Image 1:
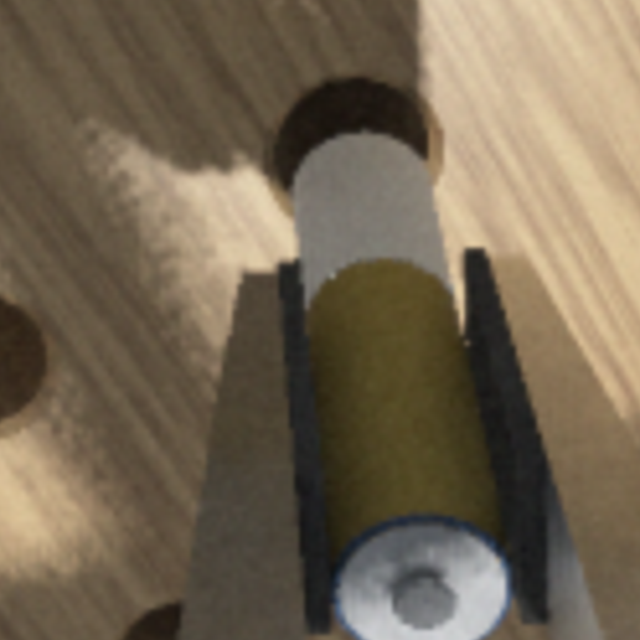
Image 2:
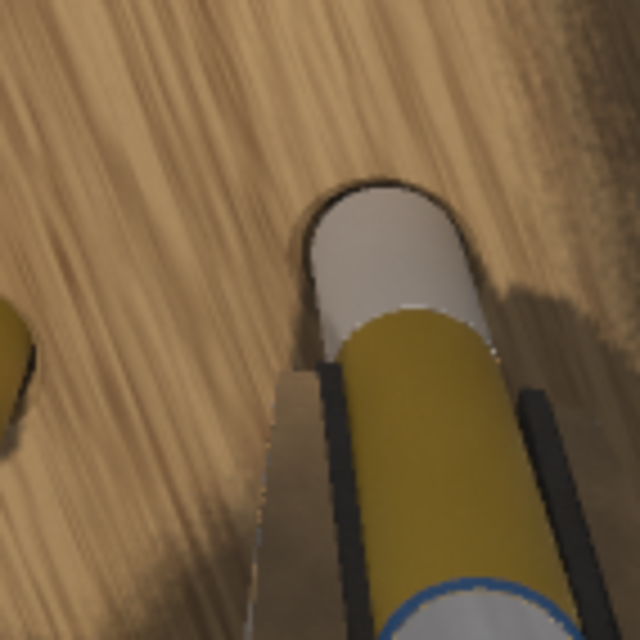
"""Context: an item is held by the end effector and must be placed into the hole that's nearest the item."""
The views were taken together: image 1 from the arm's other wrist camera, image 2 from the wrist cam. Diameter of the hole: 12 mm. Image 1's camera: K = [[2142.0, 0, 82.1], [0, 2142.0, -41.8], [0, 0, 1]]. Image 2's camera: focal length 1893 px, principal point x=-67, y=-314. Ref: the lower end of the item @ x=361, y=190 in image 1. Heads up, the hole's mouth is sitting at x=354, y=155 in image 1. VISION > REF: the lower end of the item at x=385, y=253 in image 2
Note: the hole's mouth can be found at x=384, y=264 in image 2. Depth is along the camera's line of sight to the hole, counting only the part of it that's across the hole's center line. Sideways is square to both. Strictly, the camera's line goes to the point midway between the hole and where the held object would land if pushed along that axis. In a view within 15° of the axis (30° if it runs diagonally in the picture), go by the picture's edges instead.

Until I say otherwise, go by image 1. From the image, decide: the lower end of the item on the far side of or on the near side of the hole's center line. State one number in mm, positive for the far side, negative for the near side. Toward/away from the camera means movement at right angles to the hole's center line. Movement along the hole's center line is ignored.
2
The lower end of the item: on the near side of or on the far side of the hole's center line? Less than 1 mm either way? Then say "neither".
Far side
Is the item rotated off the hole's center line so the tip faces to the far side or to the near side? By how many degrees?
2.1 degrees to the near side
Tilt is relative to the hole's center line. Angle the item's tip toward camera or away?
away
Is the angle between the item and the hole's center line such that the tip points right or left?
Right
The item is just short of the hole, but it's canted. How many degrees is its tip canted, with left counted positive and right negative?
-7.0°
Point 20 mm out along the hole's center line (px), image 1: x=407, y=284
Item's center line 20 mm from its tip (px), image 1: x=384, y=345
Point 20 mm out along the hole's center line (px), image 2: x=381, y=431
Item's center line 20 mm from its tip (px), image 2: x=421, y=407
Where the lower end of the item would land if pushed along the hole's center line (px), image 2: x=385, y=239
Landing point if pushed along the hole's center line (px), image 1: x=356, y=179
